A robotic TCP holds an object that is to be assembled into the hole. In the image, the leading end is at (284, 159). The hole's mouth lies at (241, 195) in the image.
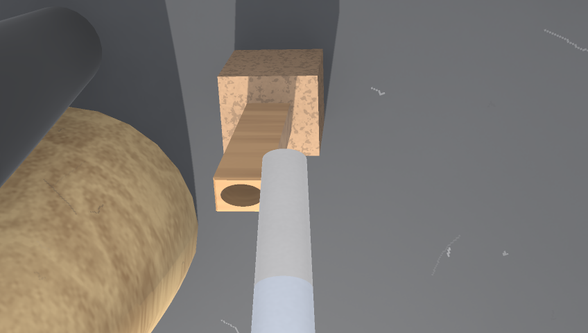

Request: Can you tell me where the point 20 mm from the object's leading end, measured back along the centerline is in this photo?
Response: (284, 219)
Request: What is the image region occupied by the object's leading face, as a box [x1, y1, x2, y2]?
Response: [262, 148, 306, 170]
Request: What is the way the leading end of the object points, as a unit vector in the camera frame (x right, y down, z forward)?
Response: [0.00, -0.49, 0.87]
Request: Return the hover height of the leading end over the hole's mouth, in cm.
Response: 0.2 cm
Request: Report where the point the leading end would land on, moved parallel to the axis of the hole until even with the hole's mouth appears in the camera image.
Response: (285, 154)
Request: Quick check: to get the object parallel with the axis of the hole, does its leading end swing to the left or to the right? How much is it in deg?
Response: Right, 7°
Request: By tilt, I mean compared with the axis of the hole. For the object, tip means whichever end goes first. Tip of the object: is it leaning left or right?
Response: Left.
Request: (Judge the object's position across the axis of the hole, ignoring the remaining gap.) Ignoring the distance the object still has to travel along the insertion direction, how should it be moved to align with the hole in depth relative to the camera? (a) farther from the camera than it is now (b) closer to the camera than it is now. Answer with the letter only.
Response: a
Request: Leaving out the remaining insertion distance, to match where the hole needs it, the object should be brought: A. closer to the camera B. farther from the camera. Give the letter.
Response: B
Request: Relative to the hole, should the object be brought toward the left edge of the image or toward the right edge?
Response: It should be brought toward the left edge.
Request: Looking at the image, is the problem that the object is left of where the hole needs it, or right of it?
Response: It's right of it.
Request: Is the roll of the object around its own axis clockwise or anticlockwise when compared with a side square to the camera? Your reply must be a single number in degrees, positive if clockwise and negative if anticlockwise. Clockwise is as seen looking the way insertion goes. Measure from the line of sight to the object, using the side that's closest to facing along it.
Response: 0
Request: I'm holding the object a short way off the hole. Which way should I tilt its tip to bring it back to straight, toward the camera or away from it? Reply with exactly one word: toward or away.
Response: away
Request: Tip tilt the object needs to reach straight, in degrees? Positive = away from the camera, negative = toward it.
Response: +4°
